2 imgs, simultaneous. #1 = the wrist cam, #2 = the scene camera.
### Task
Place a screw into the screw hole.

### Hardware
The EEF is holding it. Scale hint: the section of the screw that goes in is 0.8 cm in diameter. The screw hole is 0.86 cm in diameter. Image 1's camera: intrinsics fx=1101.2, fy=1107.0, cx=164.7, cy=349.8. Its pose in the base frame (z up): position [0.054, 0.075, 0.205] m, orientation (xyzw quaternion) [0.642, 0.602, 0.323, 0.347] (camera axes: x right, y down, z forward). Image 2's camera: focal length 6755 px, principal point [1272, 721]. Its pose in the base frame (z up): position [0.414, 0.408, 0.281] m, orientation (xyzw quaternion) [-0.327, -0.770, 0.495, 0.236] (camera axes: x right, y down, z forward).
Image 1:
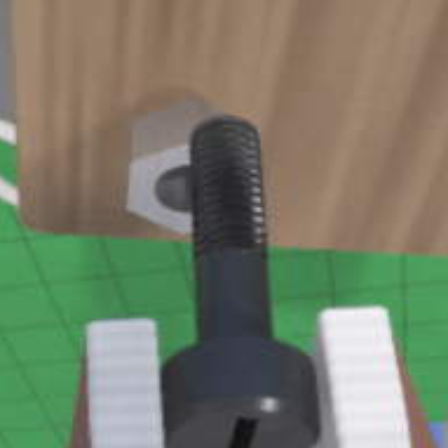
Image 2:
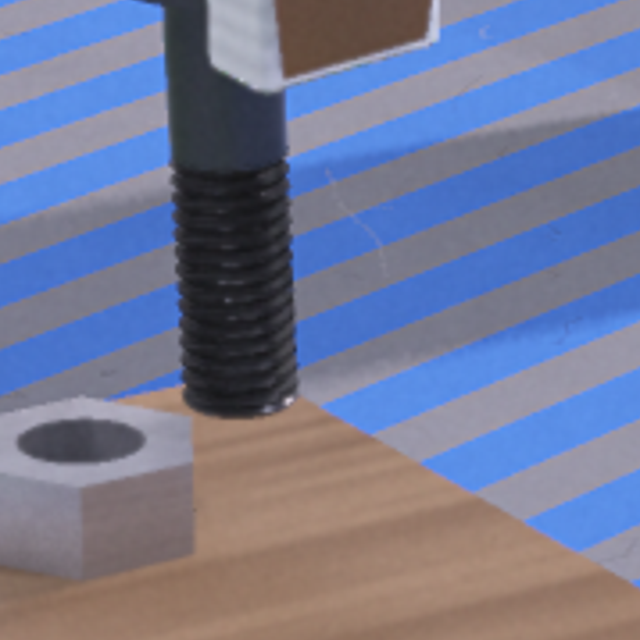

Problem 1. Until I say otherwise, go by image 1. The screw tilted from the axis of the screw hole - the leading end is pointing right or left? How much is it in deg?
left, 1°
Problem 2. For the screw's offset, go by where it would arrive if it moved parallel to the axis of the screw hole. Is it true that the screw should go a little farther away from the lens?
Yes
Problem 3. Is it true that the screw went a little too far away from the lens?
No
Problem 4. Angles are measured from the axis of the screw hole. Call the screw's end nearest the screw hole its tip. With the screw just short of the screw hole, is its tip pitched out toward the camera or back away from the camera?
Out toward the camera
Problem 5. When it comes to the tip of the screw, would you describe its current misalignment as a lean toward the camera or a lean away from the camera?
Toward
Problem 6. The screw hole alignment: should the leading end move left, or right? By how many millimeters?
left, 4.1 mm
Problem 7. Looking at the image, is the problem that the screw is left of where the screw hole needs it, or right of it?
It's right of it.
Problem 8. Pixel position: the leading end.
[224, 138]
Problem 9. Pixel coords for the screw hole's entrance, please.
[189, 189]
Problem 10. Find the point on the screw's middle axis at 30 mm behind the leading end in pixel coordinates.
[236, 373]
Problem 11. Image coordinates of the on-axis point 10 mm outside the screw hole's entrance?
[190, 255]
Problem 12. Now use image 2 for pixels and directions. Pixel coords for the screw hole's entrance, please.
[81, 441]
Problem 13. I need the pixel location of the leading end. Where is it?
[240, 398]
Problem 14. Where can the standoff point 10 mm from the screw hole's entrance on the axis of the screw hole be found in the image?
[76, 300]
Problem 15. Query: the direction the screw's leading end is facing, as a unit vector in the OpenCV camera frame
[-0.02, 0.90, 0.43]
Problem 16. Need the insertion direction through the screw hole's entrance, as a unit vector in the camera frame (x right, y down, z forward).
[-0.04, 0.92, 0.40]
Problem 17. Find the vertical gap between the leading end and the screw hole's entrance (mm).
1.7 mm
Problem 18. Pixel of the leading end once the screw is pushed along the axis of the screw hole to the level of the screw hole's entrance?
[241, 422]
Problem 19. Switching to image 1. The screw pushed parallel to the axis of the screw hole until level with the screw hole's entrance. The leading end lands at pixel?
[223, 127]
